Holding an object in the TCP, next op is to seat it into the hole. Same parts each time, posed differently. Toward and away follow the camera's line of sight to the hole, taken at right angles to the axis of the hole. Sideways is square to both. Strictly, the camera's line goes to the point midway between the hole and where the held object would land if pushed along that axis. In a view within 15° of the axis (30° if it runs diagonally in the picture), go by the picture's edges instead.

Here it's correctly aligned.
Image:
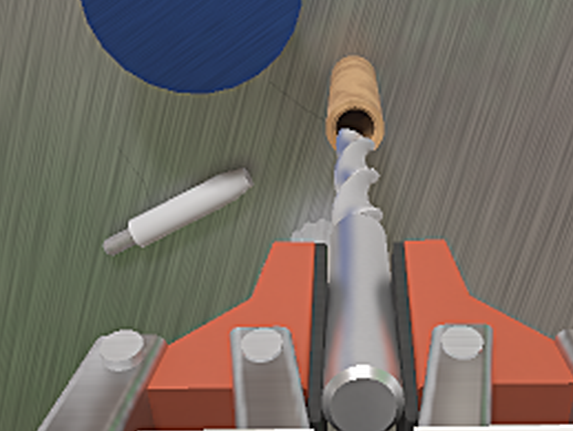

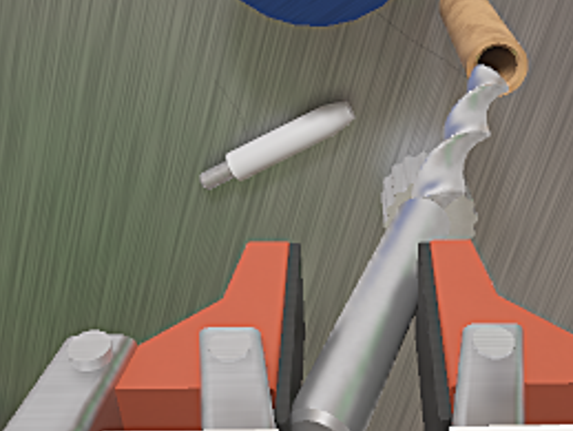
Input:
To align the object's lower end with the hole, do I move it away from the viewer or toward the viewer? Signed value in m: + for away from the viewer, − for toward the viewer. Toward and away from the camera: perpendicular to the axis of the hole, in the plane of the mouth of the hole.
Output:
0.002
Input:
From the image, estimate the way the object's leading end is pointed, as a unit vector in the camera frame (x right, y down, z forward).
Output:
[0.30, -0.45, 0.84]

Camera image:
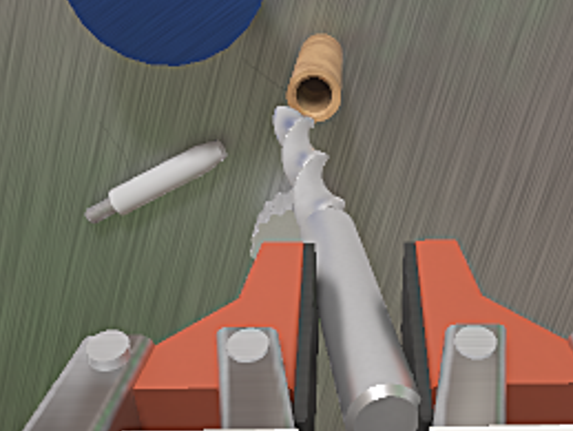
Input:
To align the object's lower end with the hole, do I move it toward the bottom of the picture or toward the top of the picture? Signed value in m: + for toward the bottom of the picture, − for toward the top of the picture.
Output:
0.001
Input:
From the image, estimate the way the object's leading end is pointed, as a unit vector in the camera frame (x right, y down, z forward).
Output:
[-0.18, -0.34, 0.92]

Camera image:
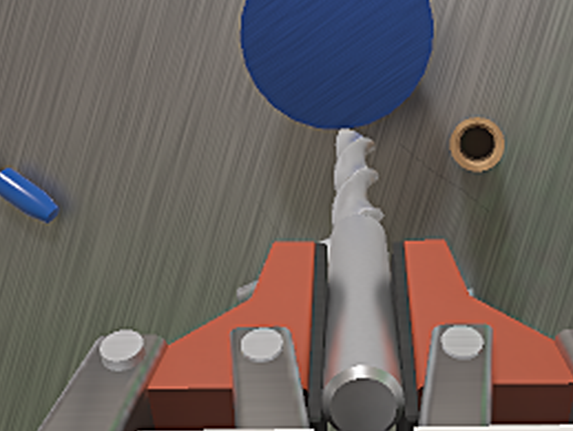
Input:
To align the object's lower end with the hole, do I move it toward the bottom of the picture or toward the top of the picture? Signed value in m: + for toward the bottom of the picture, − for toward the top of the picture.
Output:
0.001
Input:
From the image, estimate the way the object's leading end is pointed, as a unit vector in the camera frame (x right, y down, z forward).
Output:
[-0.02, -0.28, 0.96]

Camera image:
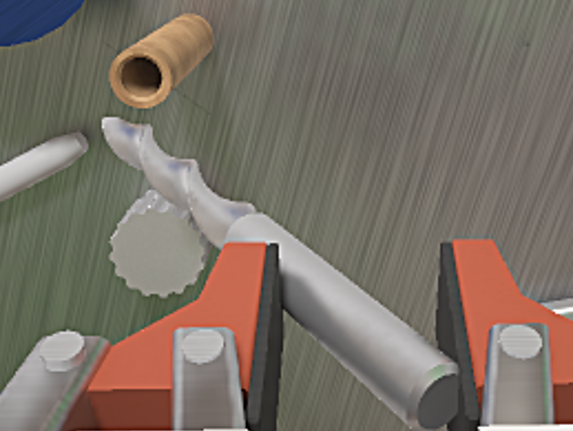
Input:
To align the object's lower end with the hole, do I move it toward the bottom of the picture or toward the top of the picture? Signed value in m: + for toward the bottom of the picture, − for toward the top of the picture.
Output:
-0.007
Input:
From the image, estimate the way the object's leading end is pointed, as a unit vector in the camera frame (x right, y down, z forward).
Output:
[-0.56, -0.31, 0.77]

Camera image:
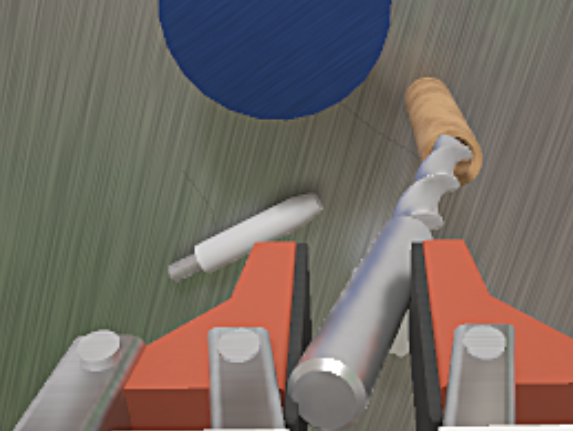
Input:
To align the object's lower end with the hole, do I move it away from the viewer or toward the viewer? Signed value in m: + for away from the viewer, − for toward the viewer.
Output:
0.003
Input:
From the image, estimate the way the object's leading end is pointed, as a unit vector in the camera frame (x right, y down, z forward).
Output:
[0.23, -0.26, 0.94]

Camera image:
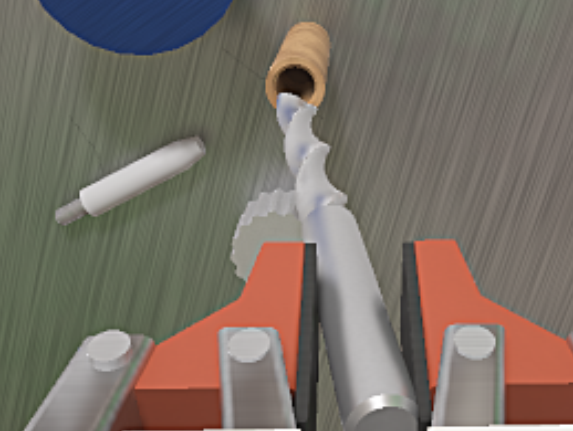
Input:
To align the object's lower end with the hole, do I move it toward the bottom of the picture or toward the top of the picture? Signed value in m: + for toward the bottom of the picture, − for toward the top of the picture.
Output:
-0.002
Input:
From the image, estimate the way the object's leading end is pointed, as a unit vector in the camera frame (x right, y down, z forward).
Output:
[-0.17, -0.38, 0.91]

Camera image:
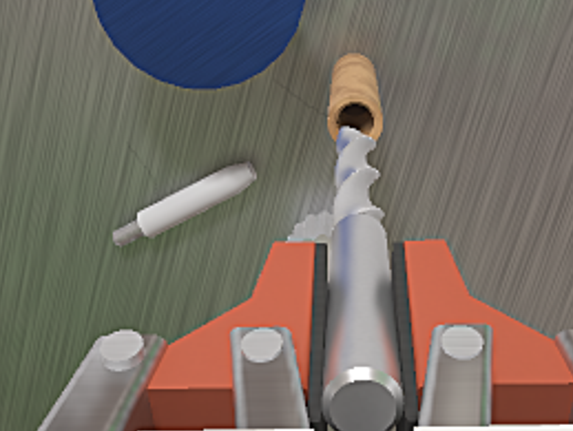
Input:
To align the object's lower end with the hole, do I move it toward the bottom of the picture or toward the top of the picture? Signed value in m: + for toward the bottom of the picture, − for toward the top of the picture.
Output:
0.001
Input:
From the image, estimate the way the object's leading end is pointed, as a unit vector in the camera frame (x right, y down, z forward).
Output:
[-0.02, -0.28, 0.96]
